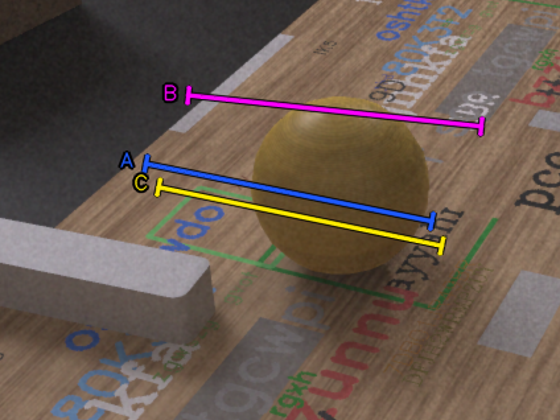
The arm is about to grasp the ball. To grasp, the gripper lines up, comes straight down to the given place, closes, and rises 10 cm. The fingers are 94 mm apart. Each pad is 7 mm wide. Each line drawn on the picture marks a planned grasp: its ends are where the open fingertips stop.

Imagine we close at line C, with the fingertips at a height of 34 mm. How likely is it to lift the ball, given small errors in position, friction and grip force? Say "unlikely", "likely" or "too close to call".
unlikely
